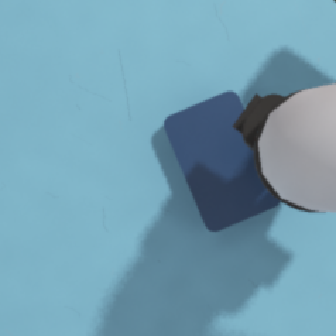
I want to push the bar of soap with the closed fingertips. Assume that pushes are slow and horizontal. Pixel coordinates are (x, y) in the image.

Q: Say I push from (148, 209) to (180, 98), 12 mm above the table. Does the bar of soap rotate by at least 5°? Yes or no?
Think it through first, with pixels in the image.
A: In the image, it goes mostly up.
The center of mass is at (222, 161).
The push's line passes left of the center of mass.
Pushing up, left of the center of mass, turns it clockwise.
Answer: Yes
